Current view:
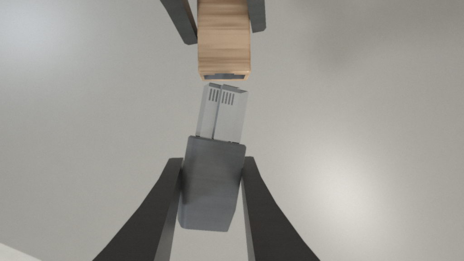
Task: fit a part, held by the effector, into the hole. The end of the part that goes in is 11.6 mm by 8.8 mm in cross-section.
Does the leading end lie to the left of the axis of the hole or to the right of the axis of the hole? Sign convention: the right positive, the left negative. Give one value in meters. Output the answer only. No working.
0.0005
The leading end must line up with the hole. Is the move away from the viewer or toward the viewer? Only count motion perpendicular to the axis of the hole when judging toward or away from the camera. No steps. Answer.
Away
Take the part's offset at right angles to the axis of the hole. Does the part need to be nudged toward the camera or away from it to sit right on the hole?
Away from it
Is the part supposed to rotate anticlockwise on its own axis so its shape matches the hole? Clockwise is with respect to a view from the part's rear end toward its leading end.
Yes
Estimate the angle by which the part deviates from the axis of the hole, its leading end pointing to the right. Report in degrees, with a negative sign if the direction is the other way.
11
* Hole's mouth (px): [224, 77]
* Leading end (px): [226, 88]
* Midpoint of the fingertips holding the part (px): [211, 161]
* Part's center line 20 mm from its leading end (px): [214, 157]
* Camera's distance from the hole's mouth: 9.1 cm
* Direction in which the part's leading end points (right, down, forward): [0.17, -0.98, 0.04]
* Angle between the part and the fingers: 64 degrees
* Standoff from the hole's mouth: 0.0039 m
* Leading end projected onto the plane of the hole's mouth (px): [225, 74]
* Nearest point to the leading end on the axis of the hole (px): [224, 90]
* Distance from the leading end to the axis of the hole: 0.0042 m
